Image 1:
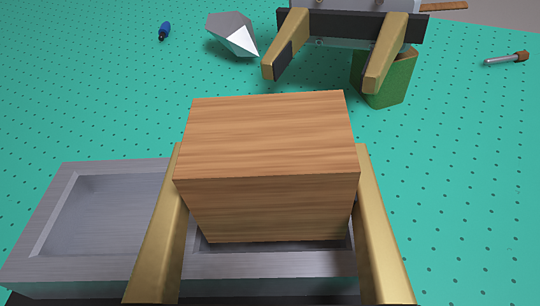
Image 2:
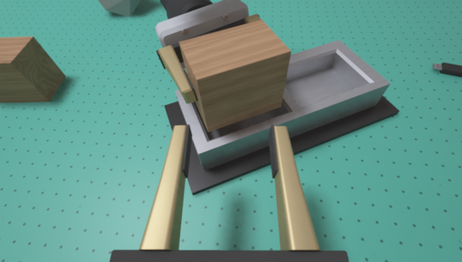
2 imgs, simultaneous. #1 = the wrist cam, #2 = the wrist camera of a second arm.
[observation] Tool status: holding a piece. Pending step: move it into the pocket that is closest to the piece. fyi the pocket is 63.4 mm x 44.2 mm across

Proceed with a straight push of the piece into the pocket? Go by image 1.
Yes. It's lined up and straight, so push it straight in.
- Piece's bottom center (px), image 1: (275, 202)
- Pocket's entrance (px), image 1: (271, 202)
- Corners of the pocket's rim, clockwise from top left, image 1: (211, 167), (334, 162), (347, 245), (197, 249)
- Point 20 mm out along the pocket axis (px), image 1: (267, 177)
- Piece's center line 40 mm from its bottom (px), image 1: (267, 144)
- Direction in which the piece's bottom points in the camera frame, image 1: [0.08, 0.63, 0.77]
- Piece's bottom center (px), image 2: (235, 101)
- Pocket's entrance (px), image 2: (238, 103)
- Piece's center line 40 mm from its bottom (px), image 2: (233, 57)
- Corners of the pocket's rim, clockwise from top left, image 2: (191, 96), (262, 74), (289, 110), (209, 139)
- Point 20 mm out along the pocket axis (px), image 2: (237, 84)
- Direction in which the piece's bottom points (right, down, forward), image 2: [0.05, 0.57, 0.82]
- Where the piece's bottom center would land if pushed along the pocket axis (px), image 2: (235, 103)
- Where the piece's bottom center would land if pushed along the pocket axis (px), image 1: (275, 204)

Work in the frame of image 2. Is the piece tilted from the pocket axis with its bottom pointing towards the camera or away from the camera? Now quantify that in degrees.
0°
